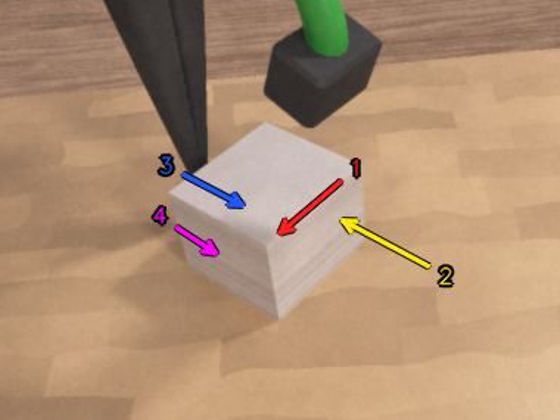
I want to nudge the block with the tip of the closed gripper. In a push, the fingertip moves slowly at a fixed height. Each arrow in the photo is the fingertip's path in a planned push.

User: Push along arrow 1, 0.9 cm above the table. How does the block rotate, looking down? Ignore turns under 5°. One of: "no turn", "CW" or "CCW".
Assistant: no turn
